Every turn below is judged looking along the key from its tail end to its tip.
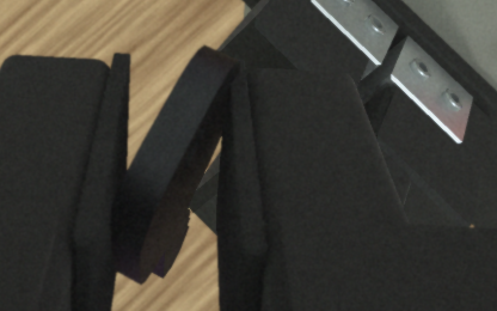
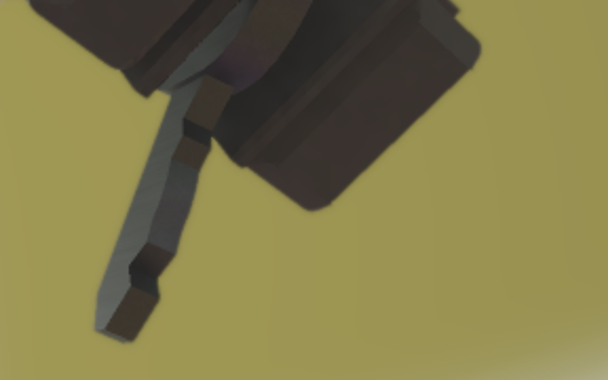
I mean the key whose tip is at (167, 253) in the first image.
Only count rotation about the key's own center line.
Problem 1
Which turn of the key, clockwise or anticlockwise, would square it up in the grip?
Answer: anticlockwise
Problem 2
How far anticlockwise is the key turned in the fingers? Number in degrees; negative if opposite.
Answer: -24.4
